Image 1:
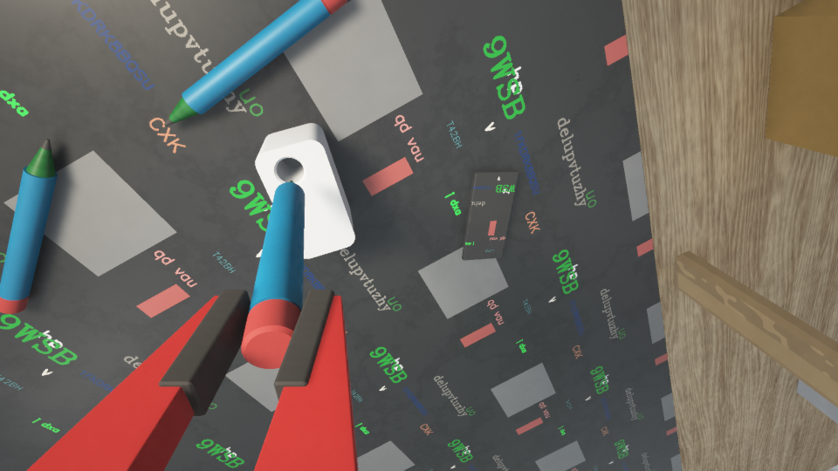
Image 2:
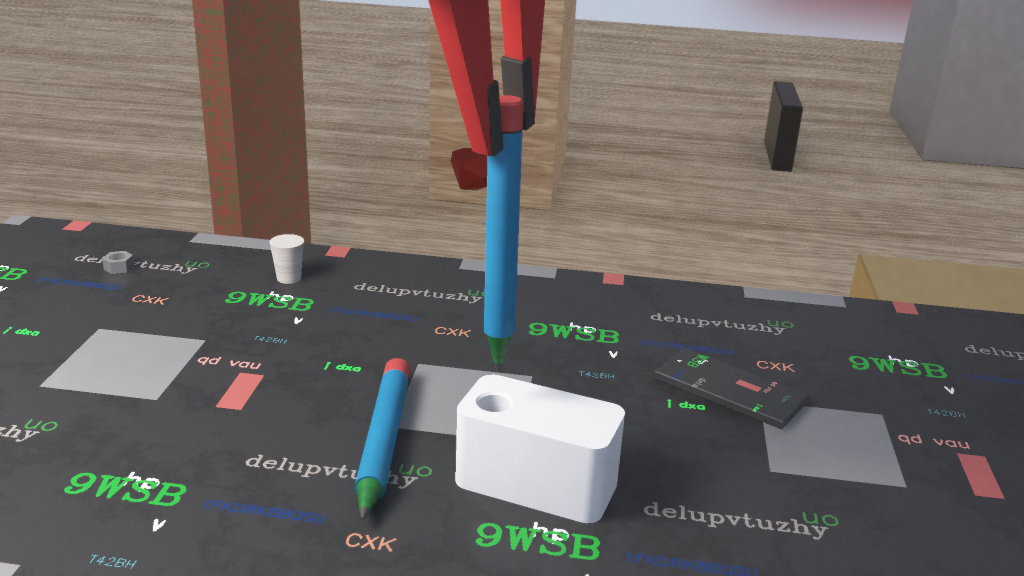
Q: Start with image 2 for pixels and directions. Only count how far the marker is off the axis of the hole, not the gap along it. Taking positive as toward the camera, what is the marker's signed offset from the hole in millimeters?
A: -1.1 mm
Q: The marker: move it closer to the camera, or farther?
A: Closer
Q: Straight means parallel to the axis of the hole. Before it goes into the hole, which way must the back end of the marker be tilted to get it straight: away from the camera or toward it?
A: The back end must be tilted 2° toward the camera.
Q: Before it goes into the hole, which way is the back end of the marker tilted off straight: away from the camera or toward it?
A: The back end is tilted 2° away from the camera.
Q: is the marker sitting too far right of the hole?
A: yes
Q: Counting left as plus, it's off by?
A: -1.2 mm
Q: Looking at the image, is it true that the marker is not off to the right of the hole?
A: No
